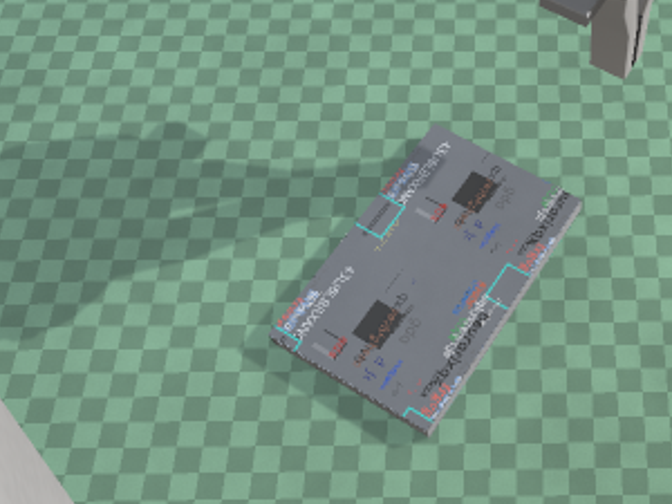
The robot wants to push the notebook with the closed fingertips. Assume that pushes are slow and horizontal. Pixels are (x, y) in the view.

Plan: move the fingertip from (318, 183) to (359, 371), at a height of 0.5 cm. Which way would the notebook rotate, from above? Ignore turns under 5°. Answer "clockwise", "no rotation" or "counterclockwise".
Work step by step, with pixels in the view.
In the view, it goes mostly down.
The center of mass is at (432, 269).
The push's line passes left of the center of mass.
Pushing down, left of the center of mass, turns it counterclockwise.
Answer: counterclockwise
